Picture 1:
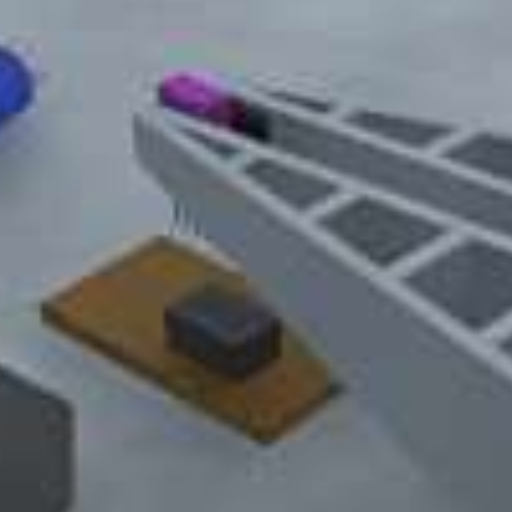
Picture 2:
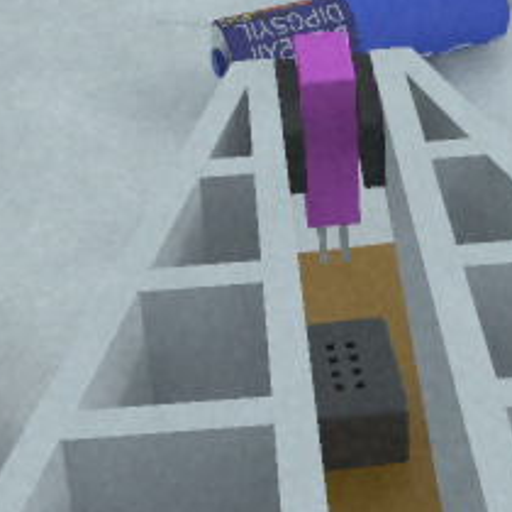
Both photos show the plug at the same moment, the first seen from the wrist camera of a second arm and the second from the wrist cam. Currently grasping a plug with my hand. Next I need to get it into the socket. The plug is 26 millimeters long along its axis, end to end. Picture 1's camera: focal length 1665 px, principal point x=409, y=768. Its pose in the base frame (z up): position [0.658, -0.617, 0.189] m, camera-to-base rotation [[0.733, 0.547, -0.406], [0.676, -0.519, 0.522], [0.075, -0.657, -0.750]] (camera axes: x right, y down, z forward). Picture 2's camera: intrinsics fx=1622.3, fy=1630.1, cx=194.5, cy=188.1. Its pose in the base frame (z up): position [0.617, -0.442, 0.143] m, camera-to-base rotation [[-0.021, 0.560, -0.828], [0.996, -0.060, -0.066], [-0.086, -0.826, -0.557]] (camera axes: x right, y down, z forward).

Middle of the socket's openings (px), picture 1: x=222, y=311
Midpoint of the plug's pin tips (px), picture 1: x=197, y=228
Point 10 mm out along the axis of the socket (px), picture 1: x=222, y=263
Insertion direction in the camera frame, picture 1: [-0.07, 0.66, 0.75]
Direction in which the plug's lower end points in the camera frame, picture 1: [-0.07, 0.66, 0.75]
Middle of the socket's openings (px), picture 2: x=344, y=365
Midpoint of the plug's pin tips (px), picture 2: x=332, y=242
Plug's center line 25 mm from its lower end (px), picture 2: x=323, y=59
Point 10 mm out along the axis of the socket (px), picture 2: x=341, y=300
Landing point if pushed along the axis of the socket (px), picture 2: x=337, y=336
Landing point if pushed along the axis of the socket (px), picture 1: x=199, y=299
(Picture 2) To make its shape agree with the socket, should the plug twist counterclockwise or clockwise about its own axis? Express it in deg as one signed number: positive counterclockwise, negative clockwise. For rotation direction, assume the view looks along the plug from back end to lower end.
+3
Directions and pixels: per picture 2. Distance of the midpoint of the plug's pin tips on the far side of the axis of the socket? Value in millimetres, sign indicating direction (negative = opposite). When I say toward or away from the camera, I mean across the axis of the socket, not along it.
+5.5
